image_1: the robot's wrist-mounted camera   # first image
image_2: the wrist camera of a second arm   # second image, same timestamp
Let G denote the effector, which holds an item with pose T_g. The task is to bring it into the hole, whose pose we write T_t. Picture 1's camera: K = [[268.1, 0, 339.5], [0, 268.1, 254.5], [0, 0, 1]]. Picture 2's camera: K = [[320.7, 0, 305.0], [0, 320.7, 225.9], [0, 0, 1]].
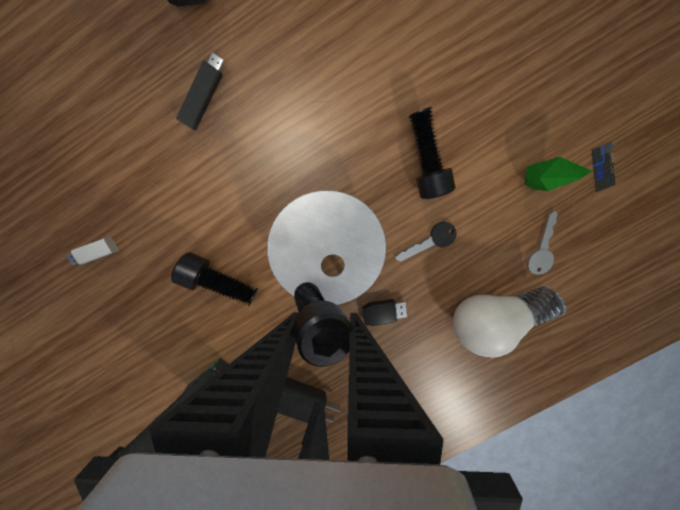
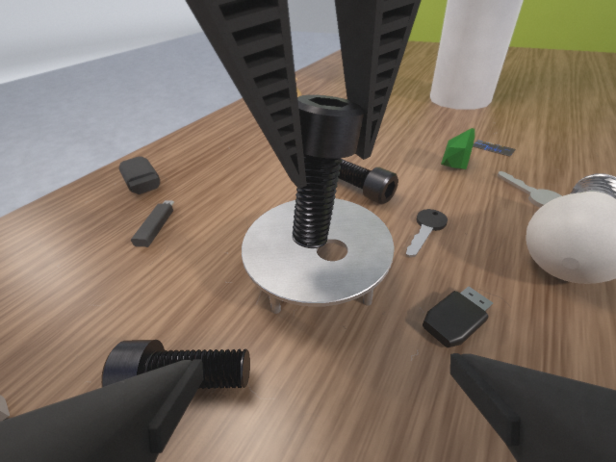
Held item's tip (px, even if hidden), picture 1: [306, 293]
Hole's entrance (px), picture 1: [332, 265]
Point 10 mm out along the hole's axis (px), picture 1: [333, 270]
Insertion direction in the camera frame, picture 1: [-0.07, -0.27, 0.96]
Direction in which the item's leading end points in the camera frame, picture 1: [-0.27, -0.22, 0.94]
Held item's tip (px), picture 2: [309, 238]
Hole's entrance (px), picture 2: [332, 249]
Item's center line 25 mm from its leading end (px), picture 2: [316, 186]
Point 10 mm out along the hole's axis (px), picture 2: [332, 235]
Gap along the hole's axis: 23.7 mm
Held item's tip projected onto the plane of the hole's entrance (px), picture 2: [311, 274]
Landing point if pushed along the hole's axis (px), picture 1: [308, 279]
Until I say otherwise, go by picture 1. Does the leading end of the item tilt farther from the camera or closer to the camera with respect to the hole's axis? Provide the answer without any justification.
Farther
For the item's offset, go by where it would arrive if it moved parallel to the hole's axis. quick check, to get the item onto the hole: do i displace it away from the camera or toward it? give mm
toward the camera, 10.2 mm
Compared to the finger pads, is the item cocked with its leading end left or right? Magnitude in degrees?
18° left
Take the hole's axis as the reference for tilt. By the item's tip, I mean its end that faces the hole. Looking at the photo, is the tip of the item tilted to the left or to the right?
To the left.
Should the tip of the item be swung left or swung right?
It should be swung right.
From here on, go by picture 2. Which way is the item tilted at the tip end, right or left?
Left
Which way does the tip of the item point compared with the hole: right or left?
Left
